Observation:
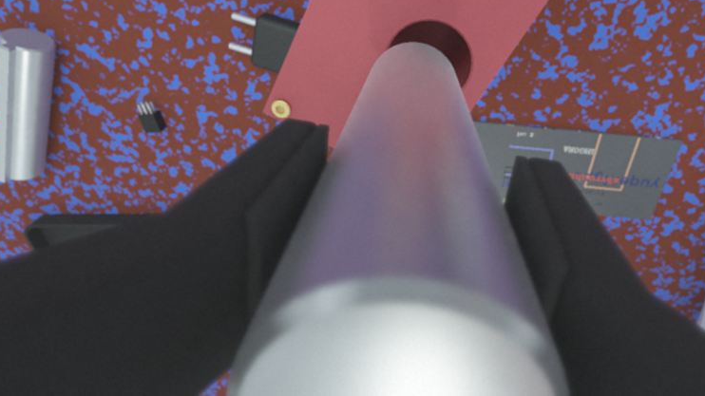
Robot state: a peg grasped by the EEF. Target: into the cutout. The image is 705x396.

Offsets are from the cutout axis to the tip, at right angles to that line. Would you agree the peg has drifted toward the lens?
No
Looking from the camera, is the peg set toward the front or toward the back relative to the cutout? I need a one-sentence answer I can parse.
It is set toward the back.
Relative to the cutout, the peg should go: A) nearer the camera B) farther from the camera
A
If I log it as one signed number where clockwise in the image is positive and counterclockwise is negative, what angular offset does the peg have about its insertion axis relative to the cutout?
-22°
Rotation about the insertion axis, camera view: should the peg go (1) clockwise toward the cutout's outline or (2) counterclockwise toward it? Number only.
1
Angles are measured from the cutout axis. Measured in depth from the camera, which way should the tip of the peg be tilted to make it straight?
Toward the camera
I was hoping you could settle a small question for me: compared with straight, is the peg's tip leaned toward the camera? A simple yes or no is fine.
No
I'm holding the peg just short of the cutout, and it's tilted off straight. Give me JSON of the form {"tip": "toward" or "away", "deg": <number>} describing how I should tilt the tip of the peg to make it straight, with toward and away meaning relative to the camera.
{"tip": "toward", "deg": 8}
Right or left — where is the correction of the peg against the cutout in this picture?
Right
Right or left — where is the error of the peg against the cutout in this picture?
Left
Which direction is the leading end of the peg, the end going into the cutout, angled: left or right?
left
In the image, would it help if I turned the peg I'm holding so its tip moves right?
Yes
